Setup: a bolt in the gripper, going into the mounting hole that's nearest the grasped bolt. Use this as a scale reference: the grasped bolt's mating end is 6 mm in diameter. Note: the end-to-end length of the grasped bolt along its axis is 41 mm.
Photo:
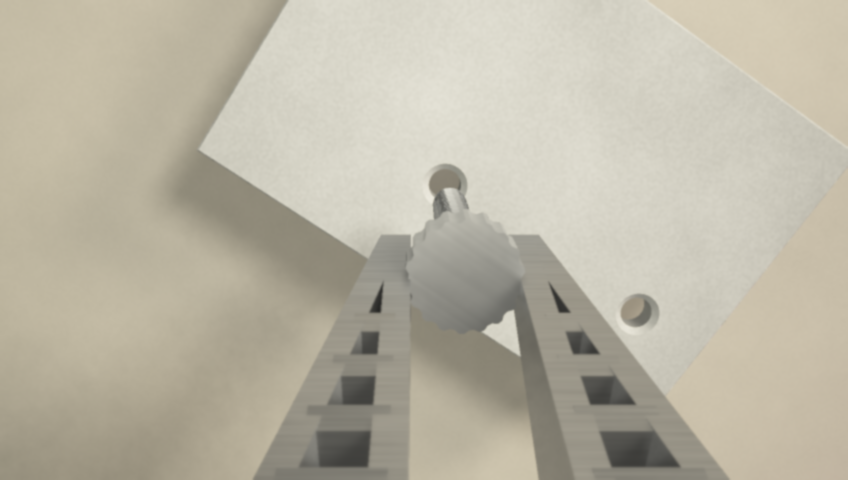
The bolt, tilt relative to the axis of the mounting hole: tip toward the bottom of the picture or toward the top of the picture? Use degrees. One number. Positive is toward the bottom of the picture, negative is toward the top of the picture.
-3
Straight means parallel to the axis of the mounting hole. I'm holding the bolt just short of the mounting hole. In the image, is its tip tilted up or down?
Up
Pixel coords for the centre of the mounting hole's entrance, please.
(445, 186)
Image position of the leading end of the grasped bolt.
(449, 204)
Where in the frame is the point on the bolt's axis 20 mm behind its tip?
(455, 233)
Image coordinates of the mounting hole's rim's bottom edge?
(444, 202)
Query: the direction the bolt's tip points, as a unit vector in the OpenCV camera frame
[0.00, -0.26, 0.96]
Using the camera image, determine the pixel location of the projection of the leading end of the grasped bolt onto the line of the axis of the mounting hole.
(449, 203)
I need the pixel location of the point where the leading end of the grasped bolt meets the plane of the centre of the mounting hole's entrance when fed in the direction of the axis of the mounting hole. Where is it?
(445, 186)
